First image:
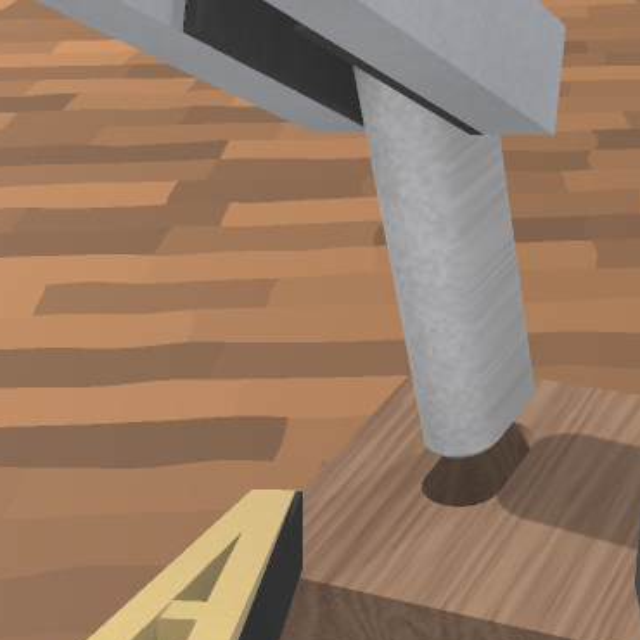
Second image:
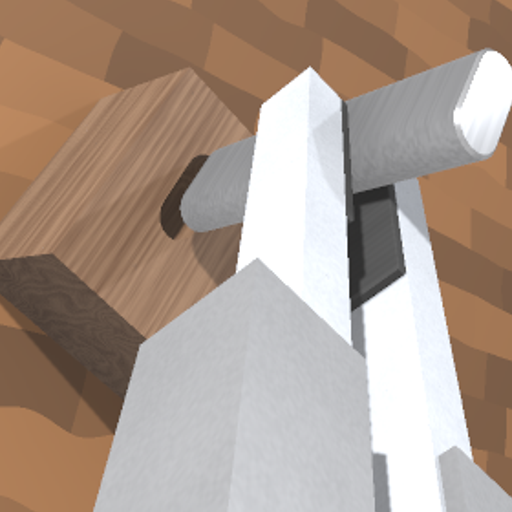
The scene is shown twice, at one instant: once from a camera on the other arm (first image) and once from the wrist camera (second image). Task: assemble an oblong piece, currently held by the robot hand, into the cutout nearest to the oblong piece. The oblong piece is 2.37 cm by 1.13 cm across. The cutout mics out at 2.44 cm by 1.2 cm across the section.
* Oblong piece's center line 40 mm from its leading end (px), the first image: (439, 157)
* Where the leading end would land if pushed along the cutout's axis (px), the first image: (484, 456)
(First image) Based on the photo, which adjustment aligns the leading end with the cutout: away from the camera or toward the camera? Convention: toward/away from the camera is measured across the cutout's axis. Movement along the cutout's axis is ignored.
Toward
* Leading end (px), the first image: (481, 419)
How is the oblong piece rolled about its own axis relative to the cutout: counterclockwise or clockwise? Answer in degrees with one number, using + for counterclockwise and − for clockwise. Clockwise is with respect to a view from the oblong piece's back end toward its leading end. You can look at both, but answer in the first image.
-1
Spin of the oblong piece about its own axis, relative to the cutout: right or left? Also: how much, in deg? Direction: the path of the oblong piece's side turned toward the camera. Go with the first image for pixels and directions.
Left, 1°
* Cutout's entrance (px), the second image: (192, 196)
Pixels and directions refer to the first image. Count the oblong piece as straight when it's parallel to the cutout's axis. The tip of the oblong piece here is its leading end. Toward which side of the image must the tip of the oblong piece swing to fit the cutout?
Left
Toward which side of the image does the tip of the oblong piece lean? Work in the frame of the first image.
Right
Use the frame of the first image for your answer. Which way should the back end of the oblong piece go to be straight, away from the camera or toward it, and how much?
Toward the camera, 2 degrees.
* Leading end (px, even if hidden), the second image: (211, 189)
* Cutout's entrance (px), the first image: (479, 461)
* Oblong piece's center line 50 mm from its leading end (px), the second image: (338, 148)
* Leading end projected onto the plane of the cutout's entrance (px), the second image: (195, 192)
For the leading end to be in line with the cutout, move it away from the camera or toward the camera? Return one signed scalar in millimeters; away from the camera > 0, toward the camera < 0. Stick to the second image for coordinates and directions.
-1.2
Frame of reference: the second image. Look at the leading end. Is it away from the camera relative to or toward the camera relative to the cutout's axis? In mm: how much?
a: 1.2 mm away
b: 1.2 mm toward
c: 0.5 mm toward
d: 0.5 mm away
a
